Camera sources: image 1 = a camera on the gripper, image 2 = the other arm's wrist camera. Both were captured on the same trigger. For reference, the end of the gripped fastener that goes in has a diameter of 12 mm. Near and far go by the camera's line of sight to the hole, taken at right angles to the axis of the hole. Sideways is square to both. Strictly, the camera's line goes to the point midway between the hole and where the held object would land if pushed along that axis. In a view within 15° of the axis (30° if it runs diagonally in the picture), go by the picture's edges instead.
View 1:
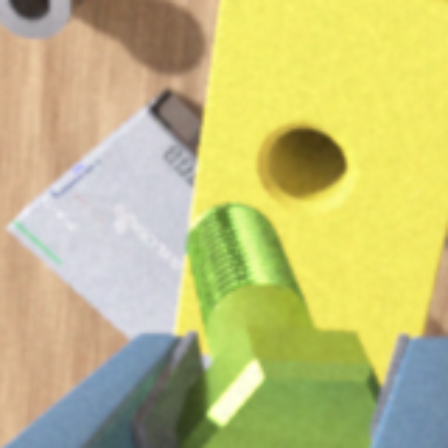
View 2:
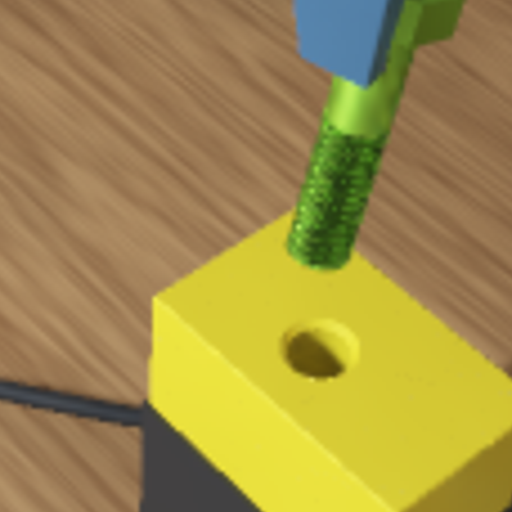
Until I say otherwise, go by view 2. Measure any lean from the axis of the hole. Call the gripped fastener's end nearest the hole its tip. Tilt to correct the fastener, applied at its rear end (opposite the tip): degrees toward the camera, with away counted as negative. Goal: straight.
17°
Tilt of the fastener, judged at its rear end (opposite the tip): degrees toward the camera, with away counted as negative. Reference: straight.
-17°
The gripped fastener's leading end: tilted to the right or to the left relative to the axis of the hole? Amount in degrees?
8° left
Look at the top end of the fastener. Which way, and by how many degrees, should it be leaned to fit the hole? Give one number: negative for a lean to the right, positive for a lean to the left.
+8°
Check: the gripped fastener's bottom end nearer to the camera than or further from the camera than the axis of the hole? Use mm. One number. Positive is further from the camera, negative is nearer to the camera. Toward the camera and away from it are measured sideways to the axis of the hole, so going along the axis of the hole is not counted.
-4.1
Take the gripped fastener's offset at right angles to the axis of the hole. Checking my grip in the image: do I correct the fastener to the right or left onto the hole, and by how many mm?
Right, 3.0 mm
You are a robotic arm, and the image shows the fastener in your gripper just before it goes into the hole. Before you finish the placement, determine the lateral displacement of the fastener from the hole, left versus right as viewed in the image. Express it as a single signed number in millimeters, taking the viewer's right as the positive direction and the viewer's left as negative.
-3.0 mm
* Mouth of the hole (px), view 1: (306, 168)
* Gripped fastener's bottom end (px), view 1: (231, 241)
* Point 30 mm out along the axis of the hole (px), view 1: (271, 246)
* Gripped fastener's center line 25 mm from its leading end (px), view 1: (257, 323)
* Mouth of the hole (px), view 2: (320, 348)
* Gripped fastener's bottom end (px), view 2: (317, 254)
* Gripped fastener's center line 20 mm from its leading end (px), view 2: (346, 155)
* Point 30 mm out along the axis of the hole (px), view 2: (336, 242)
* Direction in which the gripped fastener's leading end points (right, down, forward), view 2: [-0.21, 0.77, 0.61]
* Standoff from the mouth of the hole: 30.6 mm
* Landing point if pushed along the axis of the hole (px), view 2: (302, 362)
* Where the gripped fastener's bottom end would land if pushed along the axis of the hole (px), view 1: (273, 163)
